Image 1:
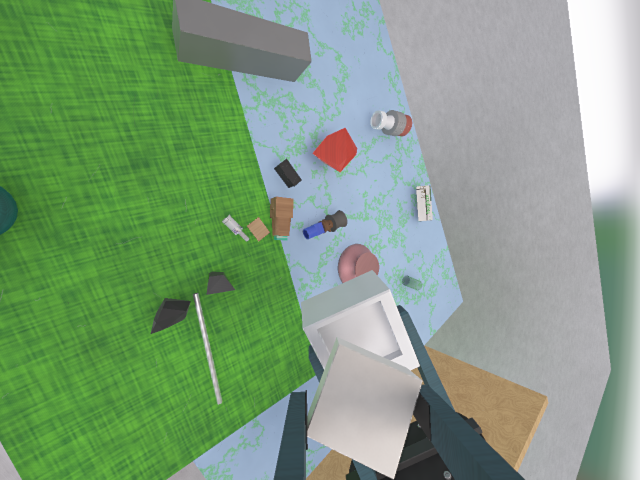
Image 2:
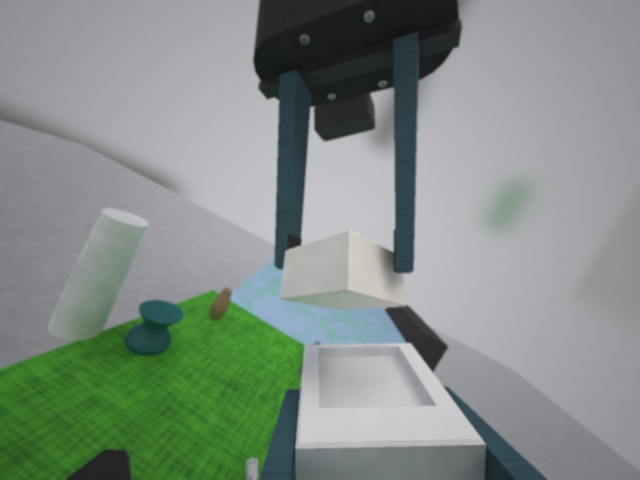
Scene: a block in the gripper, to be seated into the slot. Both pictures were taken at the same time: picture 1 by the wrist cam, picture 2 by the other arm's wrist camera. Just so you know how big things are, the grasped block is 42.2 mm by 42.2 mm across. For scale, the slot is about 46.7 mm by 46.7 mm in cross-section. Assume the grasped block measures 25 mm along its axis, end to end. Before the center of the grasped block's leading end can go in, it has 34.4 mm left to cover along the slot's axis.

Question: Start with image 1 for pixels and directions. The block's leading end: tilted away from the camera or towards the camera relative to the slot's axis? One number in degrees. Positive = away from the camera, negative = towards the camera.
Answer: +27
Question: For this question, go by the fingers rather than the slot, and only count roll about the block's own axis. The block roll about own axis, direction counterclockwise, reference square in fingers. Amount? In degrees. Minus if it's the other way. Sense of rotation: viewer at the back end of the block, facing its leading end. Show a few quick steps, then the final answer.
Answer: Across its leading end, its midline runs from [323, 373] to [393, 405]
Square in the fingers, that would run from [321, 390] to [395, 388]
So it's rolled about 25° clockwise
=> -25
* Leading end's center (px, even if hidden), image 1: [358, 389]
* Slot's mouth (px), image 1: [361, 342]
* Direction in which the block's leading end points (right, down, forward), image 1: [0.02, 0.23, 0.97]
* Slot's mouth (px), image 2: [366, 371]
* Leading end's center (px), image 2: [342, 302]
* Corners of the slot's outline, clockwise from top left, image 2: [318, 347], [398, 346], [437, 405], [319, 408]
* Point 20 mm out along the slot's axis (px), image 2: [366, 331]
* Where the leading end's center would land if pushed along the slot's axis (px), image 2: [342, 371]
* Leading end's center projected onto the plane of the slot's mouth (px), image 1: [345, 349]
